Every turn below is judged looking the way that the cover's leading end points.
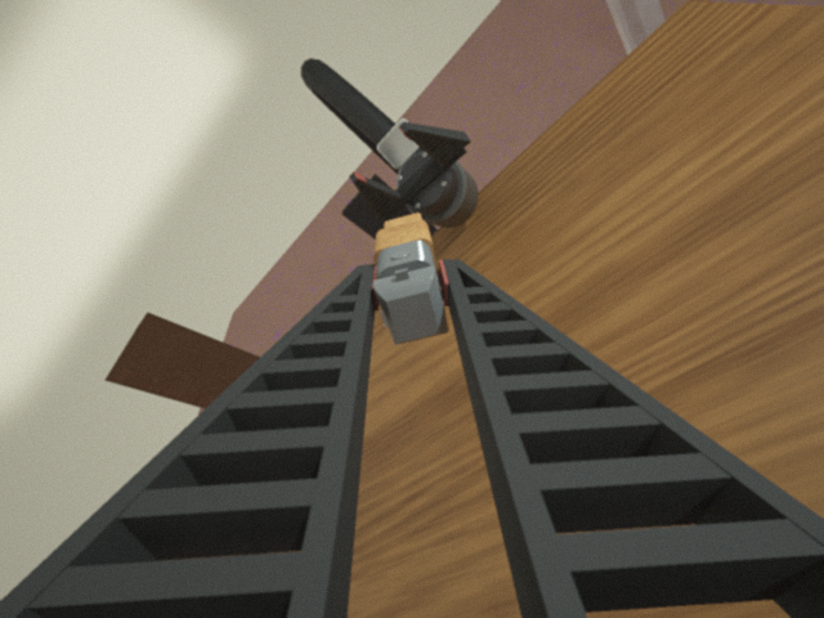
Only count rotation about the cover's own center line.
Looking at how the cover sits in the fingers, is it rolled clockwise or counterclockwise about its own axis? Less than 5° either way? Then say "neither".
counterclockwise
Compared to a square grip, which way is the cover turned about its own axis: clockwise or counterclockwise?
counterclockwise
